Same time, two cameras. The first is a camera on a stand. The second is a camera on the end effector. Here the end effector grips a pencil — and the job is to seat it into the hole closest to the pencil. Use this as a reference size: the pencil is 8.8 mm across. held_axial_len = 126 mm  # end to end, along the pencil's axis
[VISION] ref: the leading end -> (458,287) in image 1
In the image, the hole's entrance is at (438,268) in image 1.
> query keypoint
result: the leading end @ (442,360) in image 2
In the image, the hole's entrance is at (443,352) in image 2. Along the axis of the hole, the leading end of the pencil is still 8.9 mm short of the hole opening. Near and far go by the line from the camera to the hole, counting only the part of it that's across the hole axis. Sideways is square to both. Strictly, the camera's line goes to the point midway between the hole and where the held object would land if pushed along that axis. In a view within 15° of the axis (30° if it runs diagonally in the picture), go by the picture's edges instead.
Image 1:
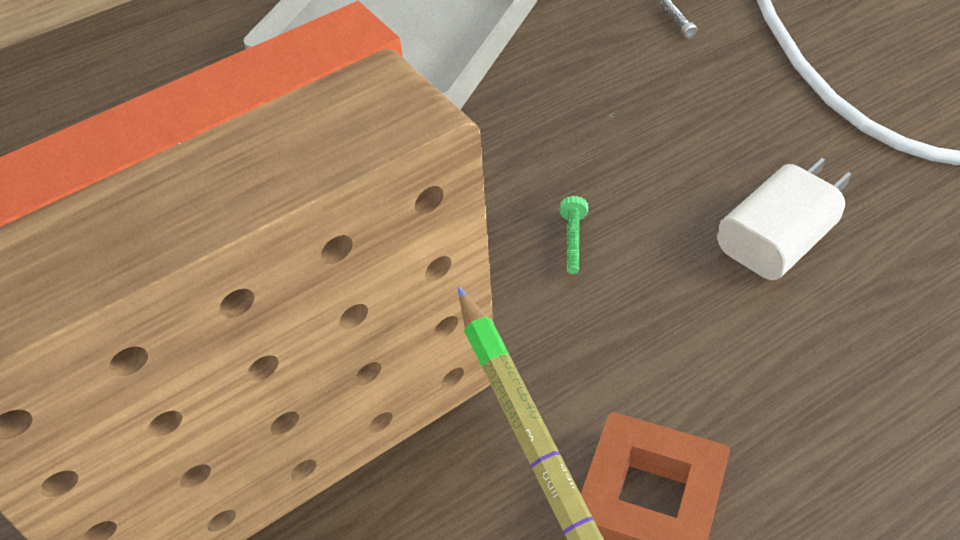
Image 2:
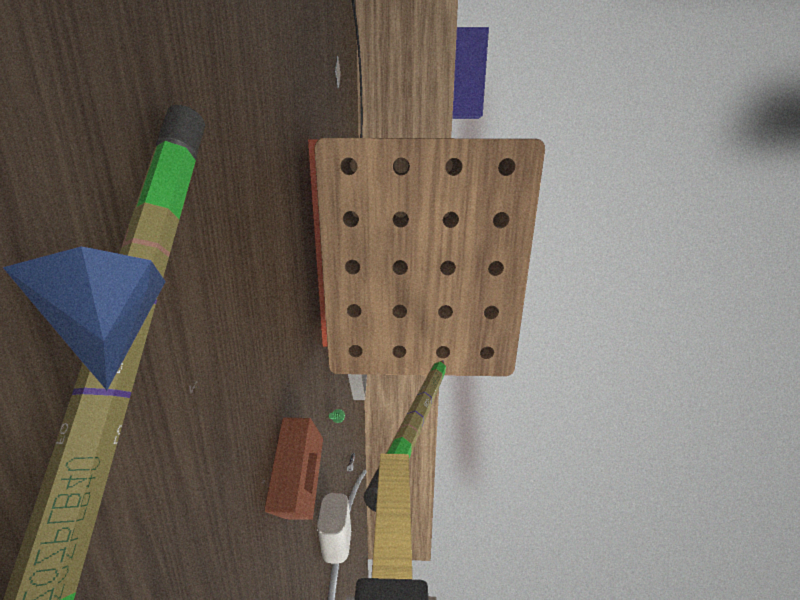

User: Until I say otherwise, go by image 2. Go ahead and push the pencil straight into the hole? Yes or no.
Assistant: No. Swing the pencil's rear end 13.5° to the right and 13.3° away from the viewer, pivoting on its leading end. Move the pencil 0.001 m to the right and 0.001 m toward the viewer. Then push it straight in.
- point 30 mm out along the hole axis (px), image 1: (497,333)
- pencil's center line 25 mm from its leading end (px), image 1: (495,361)
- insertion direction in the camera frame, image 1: [-0.58, -0.61, 0.55]
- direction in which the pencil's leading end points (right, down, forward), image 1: [-0.43, -0.83, 0.36]
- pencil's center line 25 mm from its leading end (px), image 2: (435,375)
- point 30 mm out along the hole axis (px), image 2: (448,377)
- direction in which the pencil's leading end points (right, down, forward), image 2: [0.30, -0.17, 0.94]
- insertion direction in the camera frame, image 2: [0.02, -0.34, 0.94]
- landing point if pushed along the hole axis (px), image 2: (441,353)
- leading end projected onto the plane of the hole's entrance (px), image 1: (441,269)
